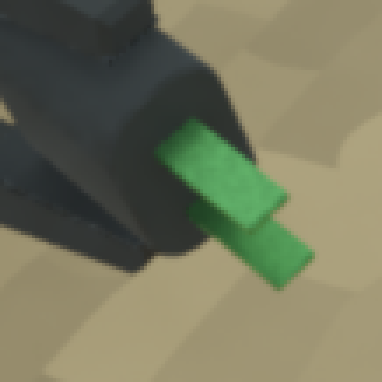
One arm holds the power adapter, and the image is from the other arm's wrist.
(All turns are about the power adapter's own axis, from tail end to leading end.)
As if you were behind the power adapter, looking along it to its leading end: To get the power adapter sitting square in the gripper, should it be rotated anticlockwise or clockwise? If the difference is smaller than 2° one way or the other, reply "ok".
anticlockwise
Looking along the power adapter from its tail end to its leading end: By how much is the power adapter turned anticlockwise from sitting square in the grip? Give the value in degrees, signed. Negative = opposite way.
-16.1
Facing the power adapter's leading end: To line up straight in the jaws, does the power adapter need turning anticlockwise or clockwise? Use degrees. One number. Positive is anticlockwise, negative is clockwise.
-16.1
